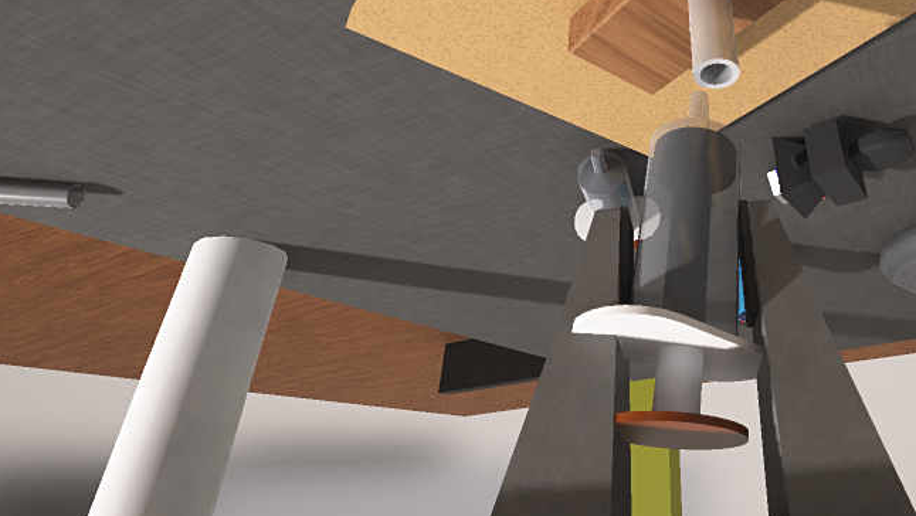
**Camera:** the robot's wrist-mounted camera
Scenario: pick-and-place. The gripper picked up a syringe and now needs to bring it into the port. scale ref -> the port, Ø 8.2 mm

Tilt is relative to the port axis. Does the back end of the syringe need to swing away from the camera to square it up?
Yes
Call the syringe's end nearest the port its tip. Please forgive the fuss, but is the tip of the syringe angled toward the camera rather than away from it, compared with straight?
No
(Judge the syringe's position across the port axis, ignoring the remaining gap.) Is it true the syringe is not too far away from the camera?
No
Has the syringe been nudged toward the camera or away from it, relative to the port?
Away from it
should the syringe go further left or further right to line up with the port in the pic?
further right
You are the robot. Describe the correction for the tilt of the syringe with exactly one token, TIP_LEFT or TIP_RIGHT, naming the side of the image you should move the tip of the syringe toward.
TIP_LEFT
